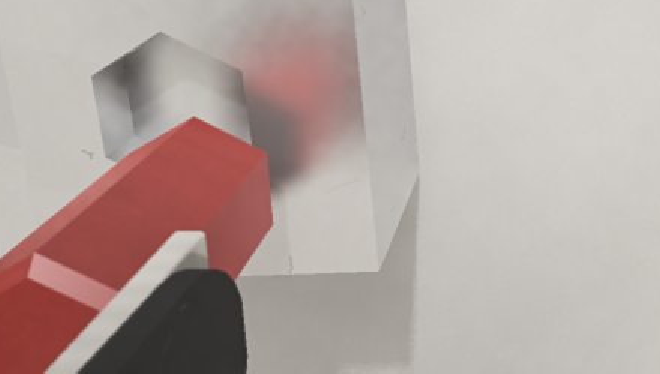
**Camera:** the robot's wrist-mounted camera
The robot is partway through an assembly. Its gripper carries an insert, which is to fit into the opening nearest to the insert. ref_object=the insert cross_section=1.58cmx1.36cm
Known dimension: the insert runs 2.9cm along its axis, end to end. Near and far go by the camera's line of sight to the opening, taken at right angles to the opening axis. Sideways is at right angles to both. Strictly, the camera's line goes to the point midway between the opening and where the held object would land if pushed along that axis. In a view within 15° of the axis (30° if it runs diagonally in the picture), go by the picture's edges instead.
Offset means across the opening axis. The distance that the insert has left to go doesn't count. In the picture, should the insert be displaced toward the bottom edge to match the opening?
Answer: No
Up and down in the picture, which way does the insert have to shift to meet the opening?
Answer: Up
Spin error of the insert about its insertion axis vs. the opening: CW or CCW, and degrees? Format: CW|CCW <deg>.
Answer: CW 2
